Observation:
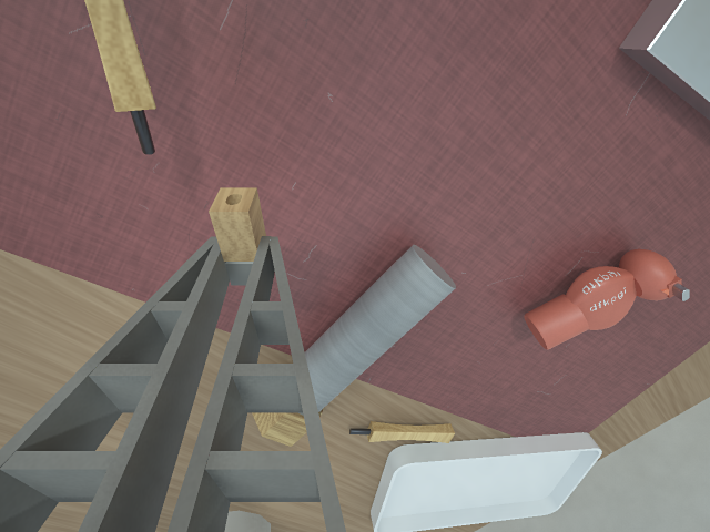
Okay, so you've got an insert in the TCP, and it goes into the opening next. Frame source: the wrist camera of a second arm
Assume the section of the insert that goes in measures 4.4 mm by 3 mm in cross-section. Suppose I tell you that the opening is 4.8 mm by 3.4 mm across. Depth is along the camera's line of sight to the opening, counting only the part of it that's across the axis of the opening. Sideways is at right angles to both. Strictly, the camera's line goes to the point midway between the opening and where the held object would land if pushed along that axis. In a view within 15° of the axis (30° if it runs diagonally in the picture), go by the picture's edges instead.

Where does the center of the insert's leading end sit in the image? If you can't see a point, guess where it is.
(148, 150)
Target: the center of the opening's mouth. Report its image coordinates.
(233, 199)
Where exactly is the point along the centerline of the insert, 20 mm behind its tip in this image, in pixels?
(125, 70)
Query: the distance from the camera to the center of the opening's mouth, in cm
9.5 cm
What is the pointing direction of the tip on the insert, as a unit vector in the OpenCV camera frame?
[-0.15, 0.64, 0.75]
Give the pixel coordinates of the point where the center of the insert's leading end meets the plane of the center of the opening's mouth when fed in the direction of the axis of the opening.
(154, 165)
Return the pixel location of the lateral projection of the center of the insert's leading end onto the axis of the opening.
(229, 182)
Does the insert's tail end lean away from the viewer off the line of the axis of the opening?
no
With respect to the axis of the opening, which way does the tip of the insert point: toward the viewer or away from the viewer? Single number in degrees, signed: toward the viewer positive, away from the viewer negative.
-10.6
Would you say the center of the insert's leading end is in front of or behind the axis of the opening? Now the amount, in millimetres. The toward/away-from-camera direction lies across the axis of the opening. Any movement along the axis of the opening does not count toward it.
behind, 25.6 mm
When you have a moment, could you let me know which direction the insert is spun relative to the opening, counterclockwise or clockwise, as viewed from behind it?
Counterclockwise
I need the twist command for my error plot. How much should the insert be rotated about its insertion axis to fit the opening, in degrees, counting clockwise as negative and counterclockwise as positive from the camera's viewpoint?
-26.4°
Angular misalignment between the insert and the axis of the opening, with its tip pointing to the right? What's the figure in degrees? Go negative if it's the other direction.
-4.6
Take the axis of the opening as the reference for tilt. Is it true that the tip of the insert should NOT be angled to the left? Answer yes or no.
yes
